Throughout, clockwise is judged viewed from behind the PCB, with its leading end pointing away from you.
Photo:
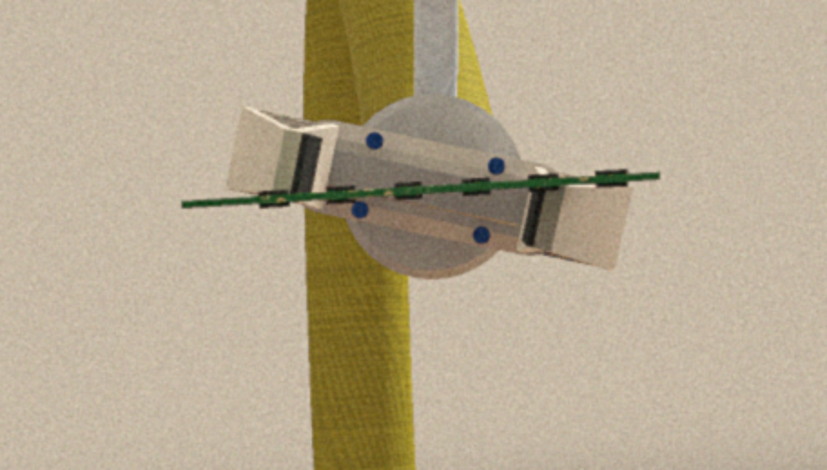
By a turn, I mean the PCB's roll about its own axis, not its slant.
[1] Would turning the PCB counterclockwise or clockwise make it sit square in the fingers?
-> counterclockwise
